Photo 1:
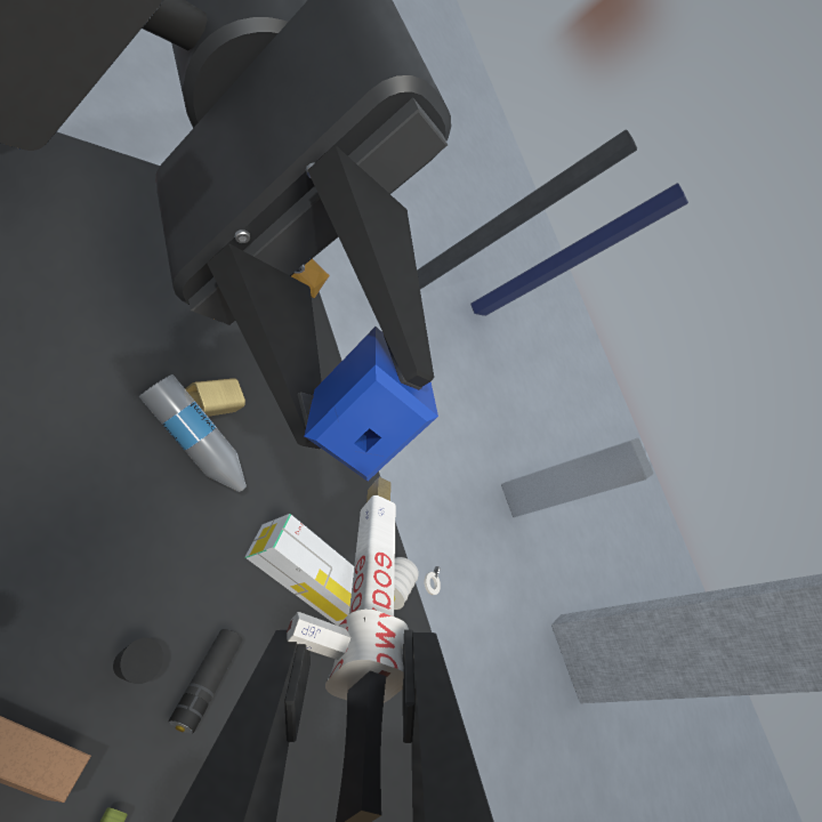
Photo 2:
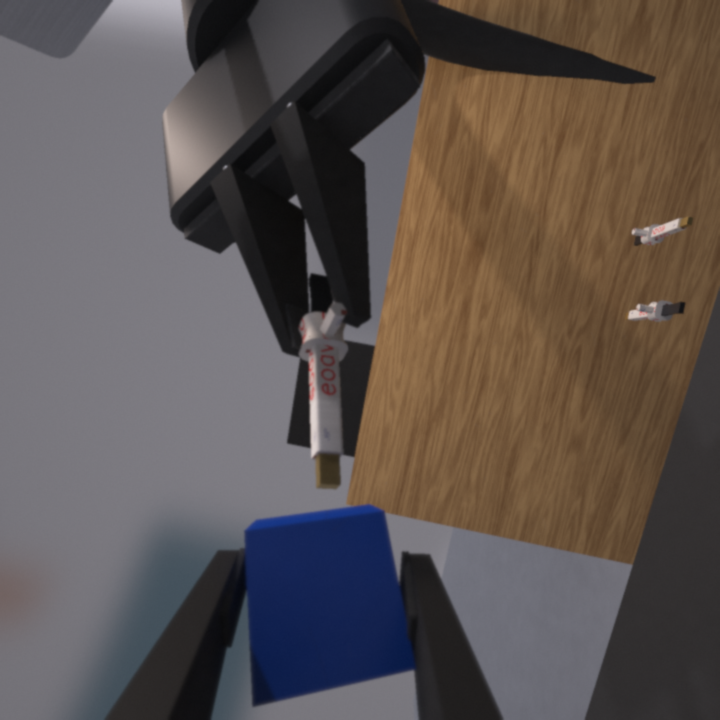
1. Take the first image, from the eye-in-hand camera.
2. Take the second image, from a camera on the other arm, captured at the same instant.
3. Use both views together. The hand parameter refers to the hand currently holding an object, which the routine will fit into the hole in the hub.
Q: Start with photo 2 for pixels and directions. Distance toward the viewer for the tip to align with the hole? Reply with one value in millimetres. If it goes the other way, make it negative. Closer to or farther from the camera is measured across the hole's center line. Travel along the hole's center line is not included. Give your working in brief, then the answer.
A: Photo 2: tip at (328, 486), hole at (322, 521)
Photo 1: tip at (379, 485), hole at (367, 440)
Let g be the gap along the axis, d the offset away from photo 2's camera, and s the offset to the right in photo 2
s ≈ 2.5 mm
In photo 2 it looks 8.2 mm out along the axis: 0.98 g - 0.21 d = 8.2
In photo 1 it looks 11.9 mm out along the axis: 0.53 g + 0.64 d + 0.56 s = 11.9
Solving: g = 10.1 mm, d = 8.0 mm
=> 8.0
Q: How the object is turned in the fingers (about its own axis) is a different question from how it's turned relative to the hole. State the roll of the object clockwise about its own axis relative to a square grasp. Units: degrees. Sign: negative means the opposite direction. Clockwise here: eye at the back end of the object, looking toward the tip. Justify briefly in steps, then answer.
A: Across its tip, its midline runs from (318, 486) to (338, 487)
Square in the fingers, that would run from (321, 484) to (335, 488)
So it's rolled about 30° clockwise
=> 30
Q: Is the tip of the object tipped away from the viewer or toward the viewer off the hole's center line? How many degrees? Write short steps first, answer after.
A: Tip at (328, 486)
50 mm back along its center line: (322, 333)
If it were straight, that would be at (306, 330)
The difference has a component of 3.8 px away from the viewer
At about 1.79 px/mm, that's 3.8 / 1.79 = 2.1 mm
Its back end leans asin(2.1 / 50) = 2° that way, so its tip points toward the viewer
=> toward, 2°
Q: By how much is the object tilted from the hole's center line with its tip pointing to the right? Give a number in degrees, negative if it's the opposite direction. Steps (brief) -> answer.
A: Tip at (328, 486)
50 mm back along its center line: (322, 333)
If it were straight, that would be at (306, 330)
The difference has a component of 16.0 px to the right
At about 3.16 px/mm, that's 16.0 / 3.16 = 5.1 mm
Its back end leans asin(5.1 / 50) = 6° that way, so its tip points to the left
=> -6
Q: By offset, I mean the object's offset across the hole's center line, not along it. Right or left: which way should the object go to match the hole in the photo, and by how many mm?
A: Left, 2.5 mm
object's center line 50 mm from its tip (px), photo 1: (367, 668)
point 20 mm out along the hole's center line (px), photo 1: (366, 484)
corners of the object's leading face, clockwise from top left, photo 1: (378, 475), (391, 481), (379, 495), (367, 489)
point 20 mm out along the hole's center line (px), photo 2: (312, 441)
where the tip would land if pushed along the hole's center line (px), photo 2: (334, 526)
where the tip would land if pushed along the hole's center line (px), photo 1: (379, 463)
